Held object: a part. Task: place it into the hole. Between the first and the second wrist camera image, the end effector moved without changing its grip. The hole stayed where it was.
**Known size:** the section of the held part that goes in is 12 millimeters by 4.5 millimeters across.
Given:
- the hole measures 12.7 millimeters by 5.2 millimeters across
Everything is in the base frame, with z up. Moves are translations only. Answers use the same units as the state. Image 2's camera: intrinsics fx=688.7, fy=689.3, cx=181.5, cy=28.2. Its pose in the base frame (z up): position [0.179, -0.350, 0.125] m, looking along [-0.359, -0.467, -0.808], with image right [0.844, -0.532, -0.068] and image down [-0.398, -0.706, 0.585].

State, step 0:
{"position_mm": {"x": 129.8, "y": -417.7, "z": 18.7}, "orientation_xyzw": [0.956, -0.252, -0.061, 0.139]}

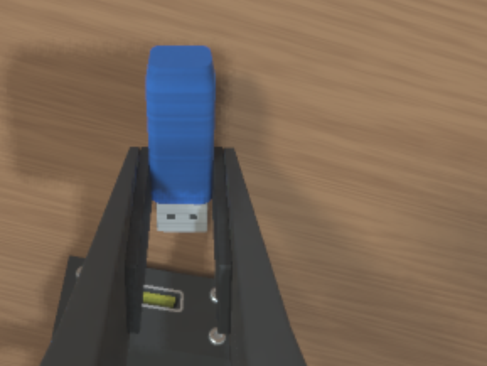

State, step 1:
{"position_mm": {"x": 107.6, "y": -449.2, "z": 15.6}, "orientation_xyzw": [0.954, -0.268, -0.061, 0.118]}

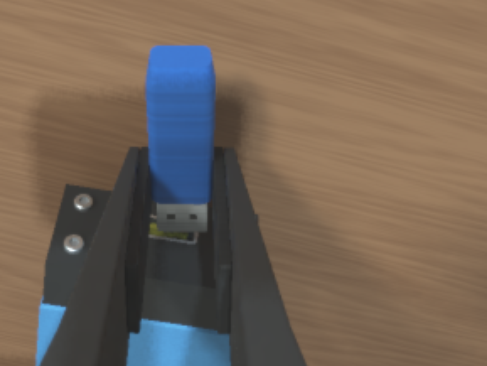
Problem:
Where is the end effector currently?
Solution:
{"x": 107.6, "y": -449.2, "z": 15.6}

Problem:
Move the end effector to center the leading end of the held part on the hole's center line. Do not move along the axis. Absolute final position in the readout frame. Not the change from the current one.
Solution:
{"x": 105.6, "y": -447.5, "z": 14.3}
